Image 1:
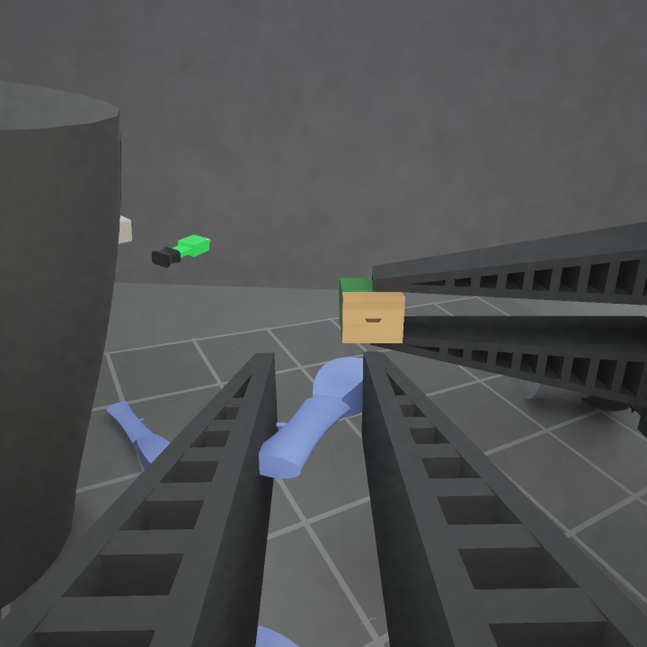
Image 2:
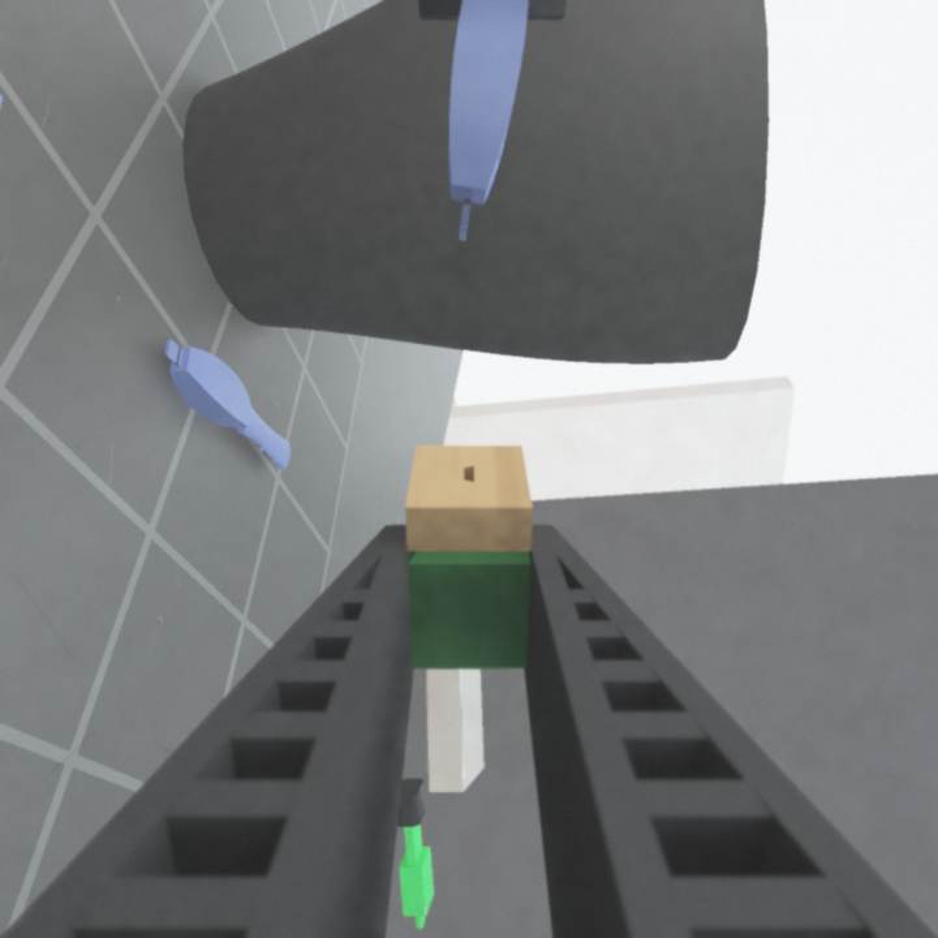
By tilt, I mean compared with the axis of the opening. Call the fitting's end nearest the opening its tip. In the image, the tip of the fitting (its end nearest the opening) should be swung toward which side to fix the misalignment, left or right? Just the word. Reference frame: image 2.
right

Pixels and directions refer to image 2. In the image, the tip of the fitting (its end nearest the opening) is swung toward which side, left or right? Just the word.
left

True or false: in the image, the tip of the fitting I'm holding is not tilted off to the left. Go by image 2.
False

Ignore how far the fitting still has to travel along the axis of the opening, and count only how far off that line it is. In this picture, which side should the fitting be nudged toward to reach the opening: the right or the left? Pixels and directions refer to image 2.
It should be nudged toward the right.

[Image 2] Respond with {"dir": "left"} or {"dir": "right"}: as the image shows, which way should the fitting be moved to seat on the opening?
{"dir": "right"}

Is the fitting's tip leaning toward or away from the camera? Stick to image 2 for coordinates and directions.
It's leaning toward the camera.

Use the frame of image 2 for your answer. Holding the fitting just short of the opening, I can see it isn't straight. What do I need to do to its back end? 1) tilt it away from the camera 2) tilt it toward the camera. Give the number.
2

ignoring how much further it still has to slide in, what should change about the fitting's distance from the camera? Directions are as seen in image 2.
make it closer

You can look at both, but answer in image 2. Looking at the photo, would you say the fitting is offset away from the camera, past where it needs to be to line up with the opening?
Yes

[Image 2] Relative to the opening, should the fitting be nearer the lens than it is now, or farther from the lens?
Nearer
